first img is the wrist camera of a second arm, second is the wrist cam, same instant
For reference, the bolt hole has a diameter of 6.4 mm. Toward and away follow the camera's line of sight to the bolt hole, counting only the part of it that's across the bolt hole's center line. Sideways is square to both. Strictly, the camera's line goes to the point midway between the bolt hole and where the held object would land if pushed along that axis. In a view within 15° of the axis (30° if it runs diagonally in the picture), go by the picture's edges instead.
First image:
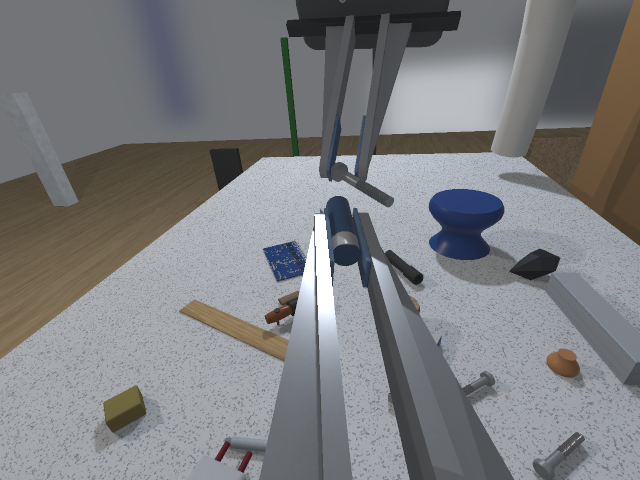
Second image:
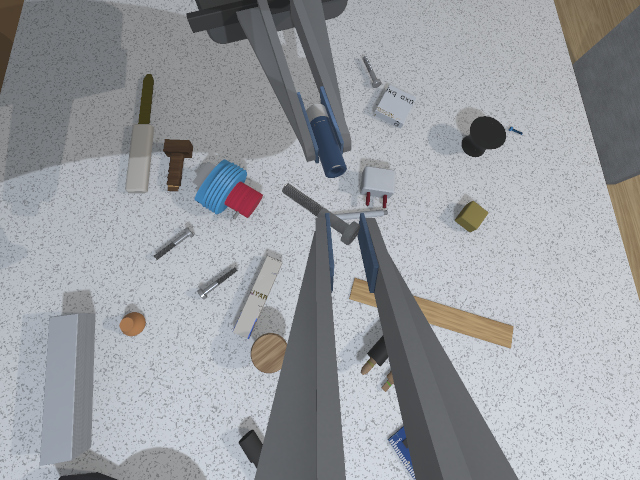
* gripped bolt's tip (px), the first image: (390, 202)
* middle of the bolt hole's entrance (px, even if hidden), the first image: (337, 205)
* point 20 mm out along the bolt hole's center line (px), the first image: (334, 188)
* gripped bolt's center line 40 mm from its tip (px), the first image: (340, 172)
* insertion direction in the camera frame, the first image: [0.02, 0.57, -0.82]
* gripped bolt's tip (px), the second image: (285, 187)
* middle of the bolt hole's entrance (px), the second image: (336, 172)
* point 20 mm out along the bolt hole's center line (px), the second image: (347, 206)
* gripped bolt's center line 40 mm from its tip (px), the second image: (348, 231)
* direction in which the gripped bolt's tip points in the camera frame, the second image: [-0.77, -0.56, 0.30]
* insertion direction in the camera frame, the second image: [-0.26, -0.91, 0.33]
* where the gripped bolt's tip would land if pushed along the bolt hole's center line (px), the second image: (284, 185)
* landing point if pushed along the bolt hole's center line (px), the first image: (391, 204)
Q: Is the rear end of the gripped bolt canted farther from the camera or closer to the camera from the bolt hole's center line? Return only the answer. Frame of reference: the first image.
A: closer
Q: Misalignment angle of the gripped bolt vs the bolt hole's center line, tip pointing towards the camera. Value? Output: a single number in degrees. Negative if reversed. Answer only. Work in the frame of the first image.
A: -18
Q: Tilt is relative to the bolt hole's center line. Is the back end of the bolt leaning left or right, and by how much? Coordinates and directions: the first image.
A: Left, 31°
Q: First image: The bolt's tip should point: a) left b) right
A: a
